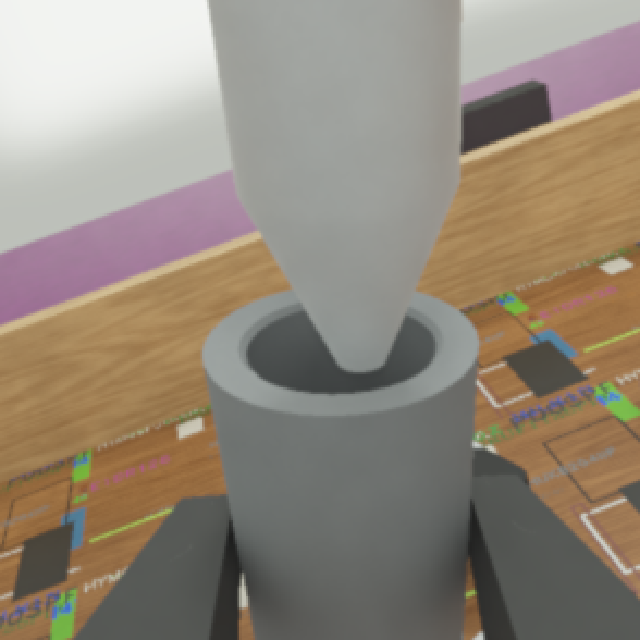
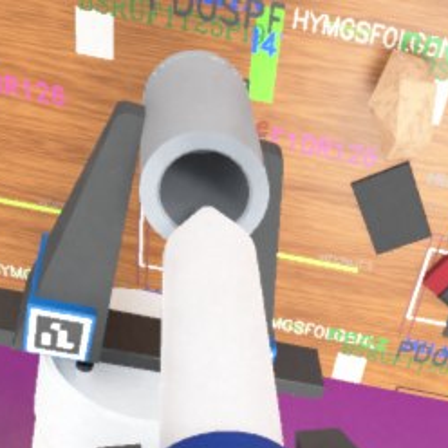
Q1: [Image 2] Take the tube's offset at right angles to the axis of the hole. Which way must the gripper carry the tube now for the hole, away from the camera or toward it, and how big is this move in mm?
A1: Toward the camera, 4.8 mm.
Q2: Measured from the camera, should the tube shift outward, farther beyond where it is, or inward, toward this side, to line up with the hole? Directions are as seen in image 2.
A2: Inward
